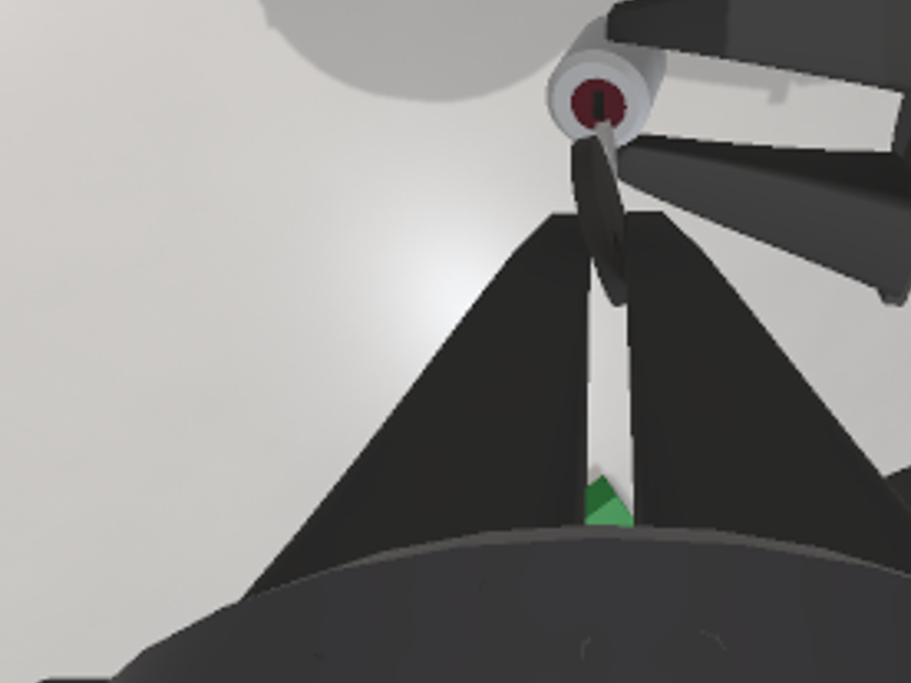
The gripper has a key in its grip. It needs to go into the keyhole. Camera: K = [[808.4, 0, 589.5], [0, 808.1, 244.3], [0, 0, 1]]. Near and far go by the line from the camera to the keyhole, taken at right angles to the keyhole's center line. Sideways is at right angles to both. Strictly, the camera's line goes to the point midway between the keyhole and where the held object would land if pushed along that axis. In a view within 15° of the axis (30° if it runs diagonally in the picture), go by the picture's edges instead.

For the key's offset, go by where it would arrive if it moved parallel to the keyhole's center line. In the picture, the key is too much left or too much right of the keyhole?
Too much right

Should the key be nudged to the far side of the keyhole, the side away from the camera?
Yes

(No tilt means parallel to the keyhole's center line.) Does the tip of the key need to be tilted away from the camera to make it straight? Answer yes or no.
no

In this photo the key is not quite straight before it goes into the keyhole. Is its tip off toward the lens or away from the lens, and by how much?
Away from the lens, 5.2°

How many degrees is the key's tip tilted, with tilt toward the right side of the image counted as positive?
-10.6°

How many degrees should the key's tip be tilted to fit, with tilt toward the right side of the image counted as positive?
10.6°

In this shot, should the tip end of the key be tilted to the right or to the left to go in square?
It should be tilted to the right.
